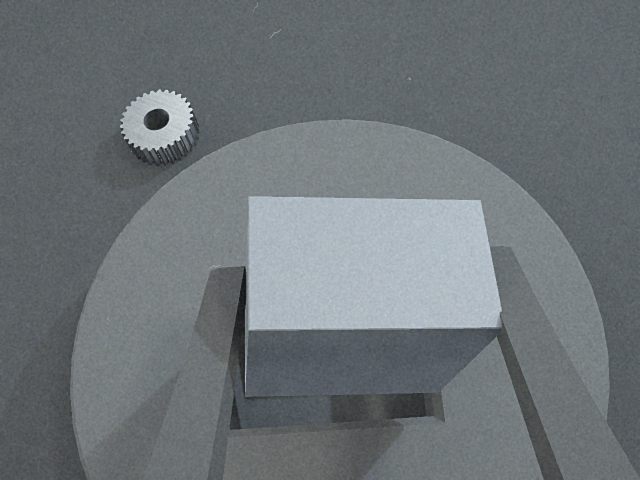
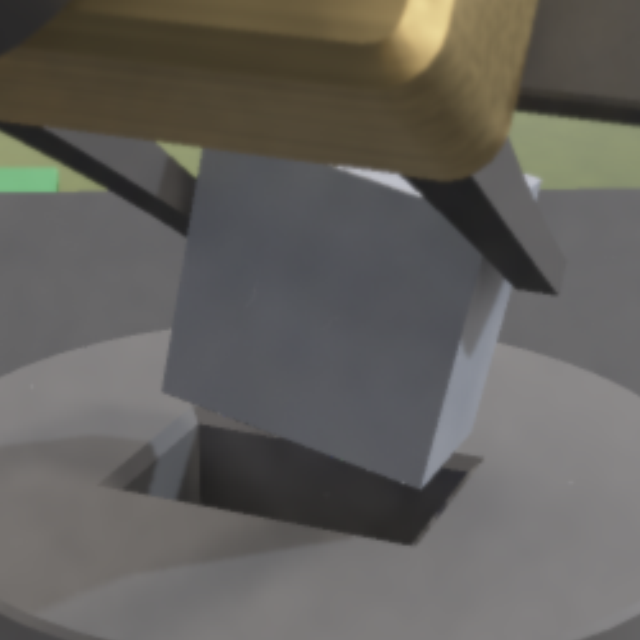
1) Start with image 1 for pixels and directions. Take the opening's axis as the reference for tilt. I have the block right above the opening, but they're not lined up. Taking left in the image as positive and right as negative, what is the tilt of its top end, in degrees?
-11°

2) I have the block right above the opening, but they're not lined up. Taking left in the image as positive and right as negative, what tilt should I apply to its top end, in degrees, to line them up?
11°

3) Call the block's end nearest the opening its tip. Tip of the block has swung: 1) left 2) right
1

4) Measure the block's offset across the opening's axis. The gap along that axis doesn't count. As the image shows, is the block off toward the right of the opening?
Yes

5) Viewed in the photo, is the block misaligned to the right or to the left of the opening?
Right
